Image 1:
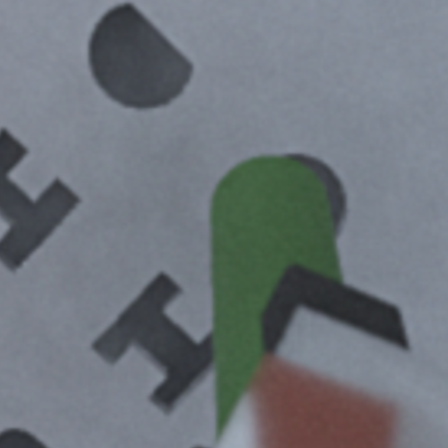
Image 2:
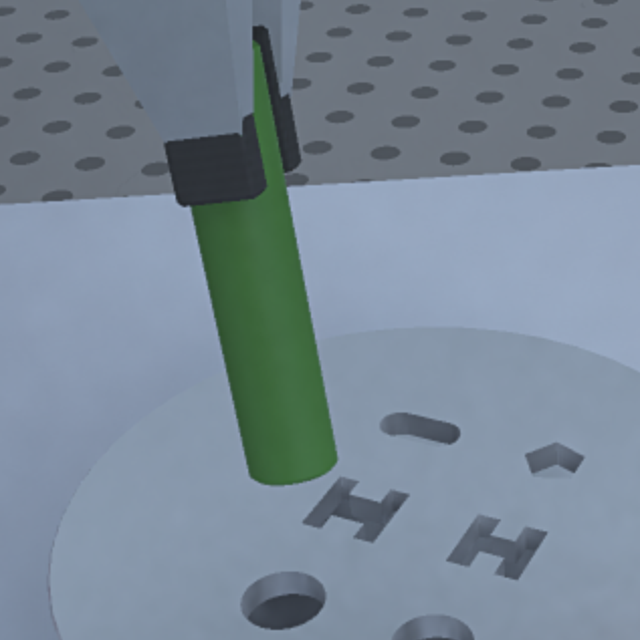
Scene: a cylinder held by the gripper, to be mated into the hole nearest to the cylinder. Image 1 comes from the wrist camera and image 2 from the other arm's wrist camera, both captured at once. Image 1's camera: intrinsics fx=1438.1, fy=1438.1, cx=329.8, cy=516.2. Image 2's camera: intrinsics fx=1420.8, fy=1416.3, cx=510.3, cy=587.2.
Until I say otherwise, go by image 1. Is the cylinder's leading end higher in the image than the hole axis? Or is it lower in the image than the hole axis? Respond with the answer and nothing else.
Higher

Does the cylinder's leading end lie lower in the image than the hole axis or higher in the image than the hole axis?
Higher

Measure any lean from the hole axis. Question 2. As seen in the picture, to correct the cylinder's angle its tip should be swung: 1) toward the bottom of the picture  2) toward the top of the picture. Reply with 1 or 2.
1

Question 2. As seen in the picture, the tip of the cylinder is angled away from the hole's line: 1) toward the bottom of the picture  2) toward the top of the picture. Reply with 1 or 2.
2
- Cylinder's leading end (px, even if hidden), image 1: (269, 209)
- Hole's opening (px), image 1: (294, 208)
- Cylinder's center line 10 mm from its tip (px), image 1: (274, 259)
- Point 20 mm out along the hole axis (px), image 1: (311, 231)
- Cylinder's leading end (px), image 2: (294, 470)
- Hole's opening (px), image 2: (283, 599)
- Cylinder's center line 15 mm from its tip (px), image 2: (269, 349)
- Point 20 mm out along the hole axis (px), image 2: (260, 479)
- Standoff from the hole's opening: 21.7 mm
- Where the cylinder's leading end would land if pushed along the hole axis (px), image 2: (317, 602)
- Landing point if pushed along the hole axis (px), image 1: (256, 187)

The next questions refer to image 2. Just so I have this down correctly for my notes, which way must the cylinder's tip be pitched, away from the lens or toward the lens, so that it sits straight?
Away

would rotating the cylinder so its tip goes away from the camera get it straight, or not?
yes
